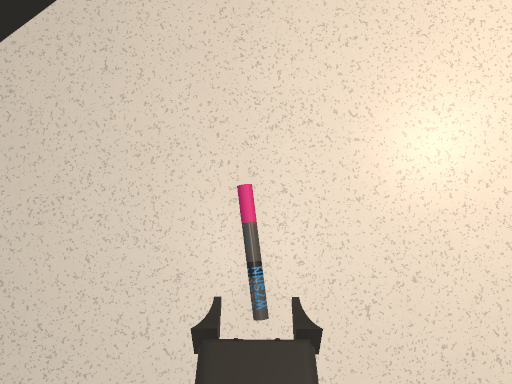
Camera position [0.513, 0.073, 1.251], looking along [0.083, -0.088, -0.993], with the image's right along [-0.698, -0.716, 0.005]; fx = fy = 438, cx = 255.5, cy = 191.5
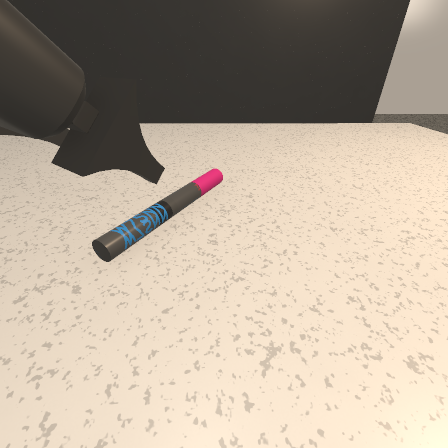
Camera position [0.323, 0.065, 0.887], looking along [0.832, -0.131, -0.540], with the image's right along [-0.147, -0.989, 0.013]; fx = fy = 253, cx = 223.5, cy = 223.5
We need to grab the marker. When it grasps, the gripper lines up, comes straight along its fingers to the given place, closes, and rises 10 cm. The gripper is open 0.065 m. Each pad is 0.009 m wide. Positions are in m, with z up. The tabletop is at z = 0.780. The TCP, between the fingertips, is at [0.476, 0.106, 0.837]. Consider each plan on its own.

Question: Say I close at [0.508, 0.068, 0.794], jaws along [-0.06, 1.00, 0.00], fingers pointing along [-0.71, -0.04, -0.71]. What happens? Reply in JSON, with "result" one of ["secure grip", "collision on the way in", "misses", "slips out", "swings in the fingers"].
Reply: {"result": "slips out"}

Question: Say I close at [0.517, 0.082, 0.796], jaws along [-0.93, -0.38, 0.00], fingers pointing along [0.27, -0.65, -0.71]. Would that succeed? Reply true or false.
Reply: false

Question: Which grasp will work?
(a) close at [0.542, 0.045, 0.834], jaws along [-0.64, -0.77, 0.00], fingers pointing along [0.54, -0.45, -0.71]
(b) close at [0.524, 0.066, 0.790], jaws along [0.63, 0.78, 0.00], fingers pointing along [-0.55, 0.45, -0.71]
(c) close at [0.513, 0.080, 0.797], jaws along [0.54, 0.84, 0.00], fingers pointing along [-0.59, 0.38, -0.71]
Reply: (b)

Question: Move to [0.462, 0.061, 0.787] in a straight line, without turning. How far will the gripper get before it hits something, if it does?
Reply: About 0.053 m

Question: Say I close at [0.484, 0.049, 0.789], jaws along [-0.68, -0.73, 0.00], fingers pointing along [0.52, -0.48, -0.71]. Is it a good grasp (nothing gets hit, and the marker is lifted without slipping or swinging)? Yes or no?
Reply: No

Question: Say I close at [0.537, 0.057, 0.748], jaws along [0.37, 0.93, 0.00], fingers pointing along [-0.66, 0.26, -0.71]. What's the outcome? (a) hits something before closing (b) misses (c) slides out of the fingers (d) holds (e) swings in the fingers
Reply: a

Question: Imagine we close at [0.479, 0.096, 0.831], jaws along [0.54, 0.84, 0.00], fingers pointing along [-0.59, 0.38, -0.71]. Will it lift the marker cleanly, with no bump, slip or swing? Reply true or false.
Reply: false
